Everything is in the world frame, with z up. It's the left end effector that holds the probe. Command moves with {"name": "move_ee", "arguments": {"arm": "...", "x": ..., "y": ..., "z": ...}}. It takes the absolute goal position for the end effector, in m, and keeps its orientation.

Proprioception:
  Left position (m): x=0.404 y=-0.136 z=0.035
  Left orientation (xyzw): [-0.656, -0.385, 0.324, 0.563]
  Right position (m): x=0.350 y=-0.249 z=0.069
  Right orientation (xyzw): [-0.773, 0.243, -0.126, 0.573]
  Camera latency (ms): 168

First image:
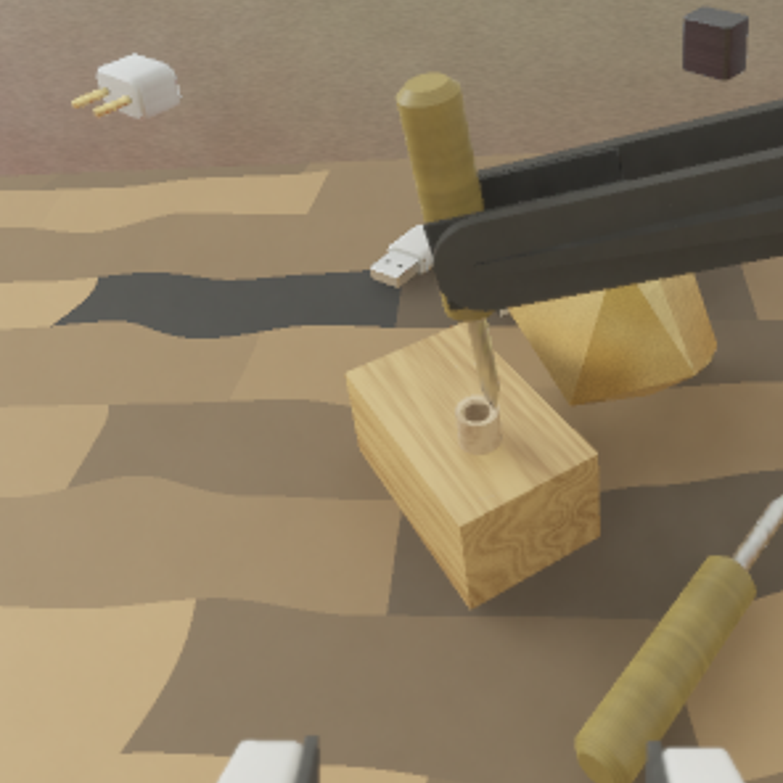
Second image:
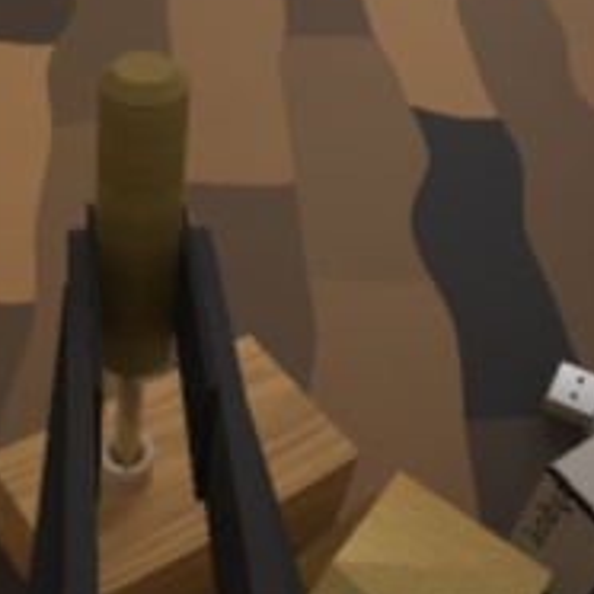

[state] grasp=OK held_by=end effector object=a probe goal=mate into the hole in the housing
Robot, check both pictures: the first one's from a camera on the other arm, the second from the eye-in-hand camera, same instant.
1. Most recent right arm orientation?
[-0.773, 0.243, -0.126, 0.573]
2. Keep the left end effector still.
{"name": "move_ee", "arguments": {"arm": "left", "x": 0.404, "y": -0.136, "z": 0.035}}
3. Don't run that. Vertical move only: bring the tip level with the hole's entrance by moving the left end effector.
{"name": "move_ee", "arguments": {"arm": "left", "x": 0.404, "y": -0.136, "z": 0.035}}
